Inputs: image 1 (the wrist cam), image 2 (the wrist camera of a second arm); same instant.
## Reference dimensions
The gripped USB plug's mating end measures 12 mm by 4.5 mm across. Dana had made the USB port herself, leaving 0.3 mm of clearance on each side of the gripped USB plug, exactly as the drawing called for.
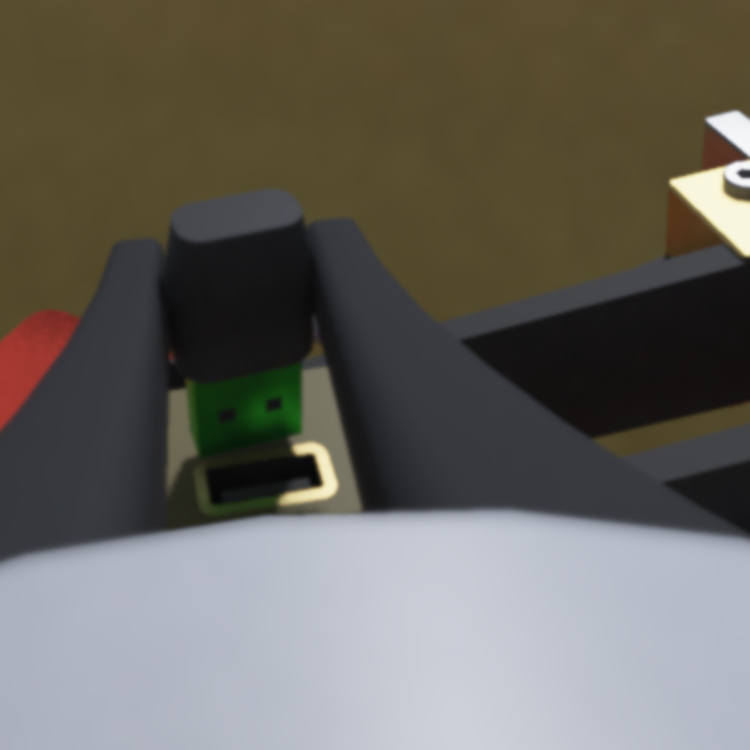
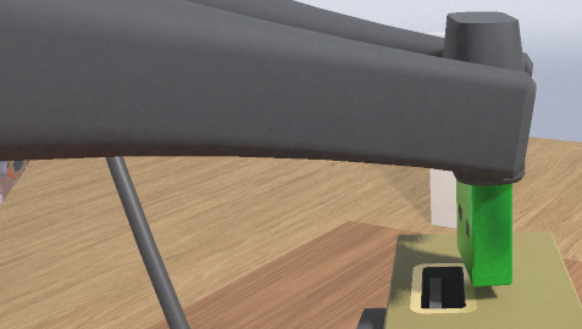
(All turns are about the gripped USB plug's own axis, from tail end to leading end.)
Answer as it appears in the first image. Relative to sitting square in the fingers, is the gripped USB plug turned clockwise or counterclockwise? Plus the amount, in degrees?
Counterclockwise, 12.8 deg
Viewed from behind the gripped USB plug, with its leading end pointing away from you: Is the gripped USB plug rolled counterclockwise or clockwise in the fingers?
Counterclockwise
